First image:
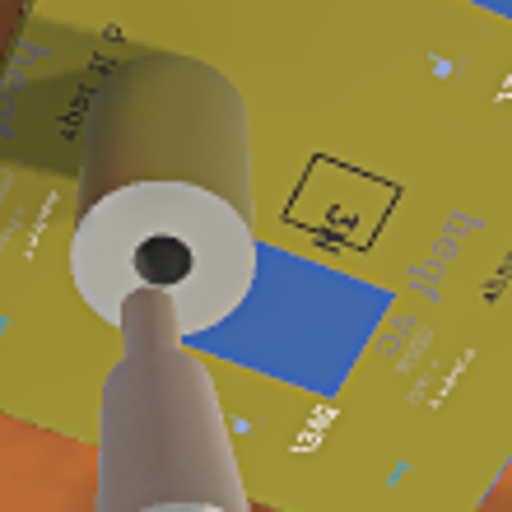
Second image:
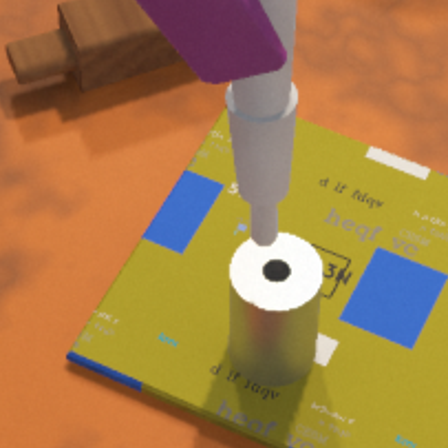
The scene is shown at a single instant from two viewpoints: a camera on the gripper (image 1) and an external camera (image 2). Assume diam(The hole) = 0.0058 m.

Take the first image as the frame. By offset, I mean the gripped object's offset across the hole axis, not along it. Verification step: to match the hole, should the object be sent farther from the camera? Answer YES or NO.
YES
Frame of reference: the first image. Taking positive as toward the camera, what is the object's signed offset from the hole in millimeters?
+3 mm
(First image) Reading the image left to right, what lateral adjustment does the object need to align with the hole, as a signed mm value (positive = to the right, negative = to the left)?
+1 mm
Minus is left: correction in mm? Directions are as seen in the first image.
1 mm
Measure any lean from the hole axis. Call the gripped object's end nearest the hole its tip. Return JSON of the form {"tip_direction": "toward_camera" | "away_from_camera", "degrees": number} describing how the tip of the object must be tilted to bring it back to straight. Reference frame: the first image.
{"tip_direction": "toward_camera", "degrees": 3}
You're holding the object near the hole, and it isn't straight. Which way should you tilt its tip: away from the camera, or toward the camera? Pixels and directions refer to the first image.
toward
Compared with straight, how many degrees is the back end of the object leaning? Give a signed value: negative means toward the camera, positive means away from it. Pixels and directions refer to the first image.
-3°
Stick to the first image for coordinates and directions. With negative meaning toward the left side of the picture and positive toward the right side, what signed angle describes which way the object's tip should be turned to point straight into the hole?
+5°
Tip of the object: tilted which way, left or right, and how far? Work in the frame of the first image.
5° to the left
